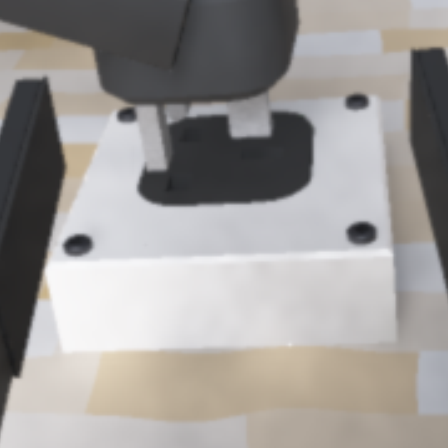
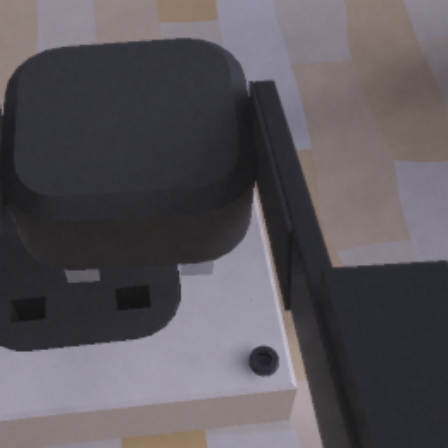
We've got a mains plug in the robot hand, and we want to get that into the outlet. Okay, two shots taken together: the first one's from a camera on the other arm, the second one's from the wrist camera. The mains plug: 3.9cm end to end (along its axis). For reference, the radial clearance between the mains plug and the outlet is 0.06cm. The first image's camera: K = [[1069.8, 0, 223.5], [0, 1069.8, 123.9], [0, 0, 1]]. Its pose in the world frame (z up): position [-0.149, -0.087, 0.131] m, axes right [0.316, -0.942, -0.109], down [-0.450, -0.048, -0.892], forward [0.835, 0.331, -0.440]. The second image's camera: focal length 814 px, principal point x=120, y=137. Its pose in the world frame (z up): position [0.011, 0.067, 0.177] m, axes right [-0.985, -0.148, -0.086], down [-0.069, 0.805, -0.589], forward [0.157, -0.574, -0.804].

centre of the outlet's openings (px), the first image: x=228, y=154
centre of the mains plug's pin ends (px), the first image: x=216, y=135
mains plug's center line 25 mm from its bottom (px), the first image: x=199, y=21
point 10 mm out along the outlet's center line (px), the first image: x=223, y=114
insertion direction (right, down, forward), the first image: [0.11, 0.89, 0.44]
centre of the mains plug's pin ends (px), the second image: x=138, y=227
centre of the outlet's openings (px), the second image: x=77, y=263
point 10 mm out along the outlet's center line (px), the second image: x=71, y=240
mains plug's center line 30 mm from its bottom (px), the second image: x=128, y=144
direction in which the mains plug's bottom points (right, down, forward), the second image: [0.07, 0.57, 0.82]
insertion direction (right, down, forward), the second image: [0.09, 0.59, 0.80]
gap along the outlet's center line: 12.1 mm
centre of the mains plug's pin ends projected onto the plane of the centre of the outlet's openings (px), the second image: x=141, y=255
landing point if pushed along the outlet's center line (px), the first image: x=222, y=186

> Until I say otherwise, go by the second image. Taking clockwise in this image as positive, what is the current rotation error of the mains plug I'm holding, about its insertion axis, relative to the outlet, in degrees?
+3°

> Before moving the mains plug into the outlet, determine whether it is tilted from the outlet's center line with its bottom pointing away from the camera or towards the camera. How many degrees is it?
away, 1 degree
